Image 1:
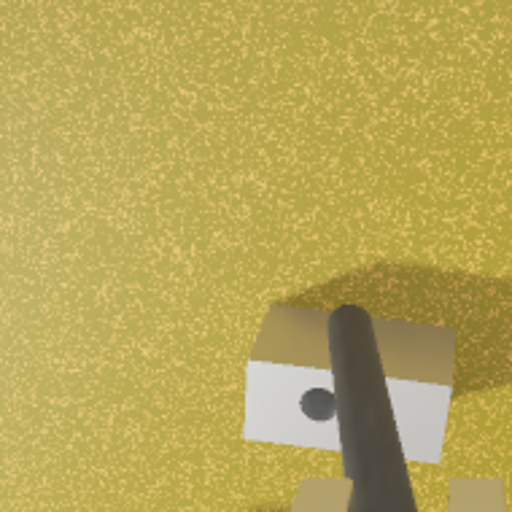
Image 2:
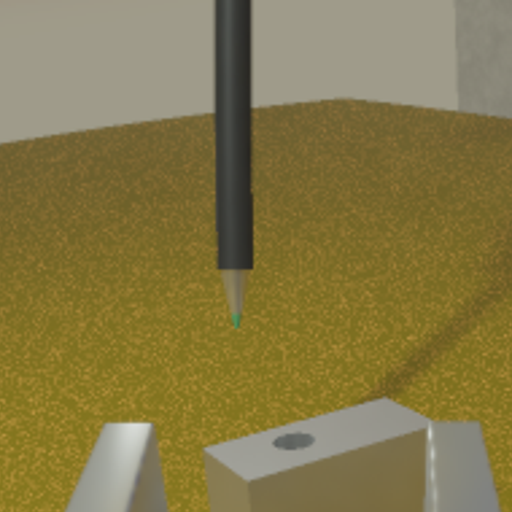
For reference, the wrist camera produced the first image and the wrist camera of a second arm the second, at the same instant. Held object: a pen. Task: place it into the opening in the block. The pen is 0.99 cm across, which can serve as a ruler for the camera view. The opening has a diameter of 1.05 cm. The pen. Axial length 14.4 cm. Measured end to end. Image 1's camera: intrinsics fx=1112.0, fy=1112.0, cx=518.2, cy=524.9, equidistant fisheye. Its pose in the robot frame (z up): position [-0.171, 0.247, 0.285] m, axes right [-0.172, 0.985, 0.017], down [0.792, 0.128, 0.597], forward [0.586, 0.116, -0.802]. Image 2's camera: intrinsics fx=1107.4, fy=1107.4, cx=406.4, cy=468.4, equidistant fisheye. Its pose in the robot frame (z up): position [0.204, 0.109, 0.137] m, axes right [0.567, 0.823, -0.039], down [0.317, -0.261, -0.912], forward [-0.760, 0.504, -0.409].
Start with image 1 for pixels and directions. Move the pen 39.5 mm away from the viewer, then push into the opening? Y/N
No. Swing the pen's rear end 7 degrees to the left and 11 degrees away from the viewer, pivoting on its leading end. Then make that move, and push it straight in.
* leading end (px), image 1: (345, 305)
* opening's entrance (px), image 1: (319, 404)
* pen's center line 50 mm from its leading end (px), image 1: (359, 380)
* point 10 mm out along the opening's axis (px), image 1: (314, 424)
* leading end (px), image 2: (236, 328)
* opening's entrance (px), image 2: (294, 441)
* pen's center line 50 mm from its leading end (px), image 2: (233, 143)
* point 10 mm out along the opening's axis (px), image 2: (290, 402)
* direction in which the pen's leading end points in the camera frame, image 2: [0.01, 0.98, 0.20]
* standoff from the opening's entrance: 18.7 mm
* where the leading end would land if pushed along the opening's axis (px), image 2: (243, 393)
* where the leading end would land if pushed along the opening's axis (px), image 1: (354, 272)
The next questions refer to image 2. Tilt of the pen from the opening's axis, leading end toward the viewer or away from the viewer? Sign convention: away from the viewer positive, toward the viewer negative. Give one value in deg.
-13
